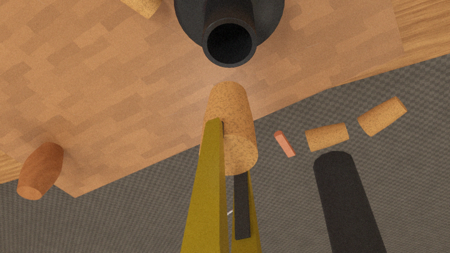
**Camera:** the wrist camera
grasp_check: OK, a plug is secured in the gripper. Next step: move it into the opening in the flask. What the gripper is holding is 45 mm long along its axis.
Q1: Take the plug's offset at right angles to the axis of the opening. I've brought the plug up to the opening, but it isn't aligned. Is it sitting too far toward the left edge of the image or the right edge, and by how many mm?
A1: The left edge, 1 mm
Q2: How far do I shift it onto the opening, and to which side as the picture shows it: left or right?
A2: 1 mm to the right
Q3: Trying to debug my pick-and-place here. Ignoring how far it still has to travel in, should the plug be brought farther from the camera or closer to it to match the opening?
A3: Closer
